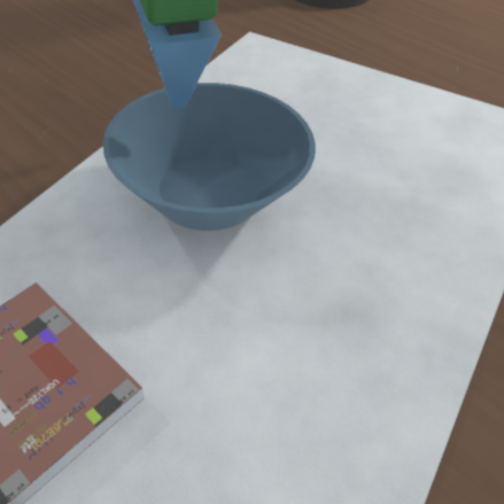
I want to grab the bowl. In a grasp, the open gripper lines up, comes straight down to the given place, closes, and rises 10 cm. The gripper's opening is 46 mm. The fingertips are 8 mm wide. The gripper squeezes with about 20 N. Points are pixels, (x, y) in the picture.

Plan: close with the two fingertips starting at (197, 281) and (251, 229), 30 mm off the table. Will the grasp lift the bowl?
No
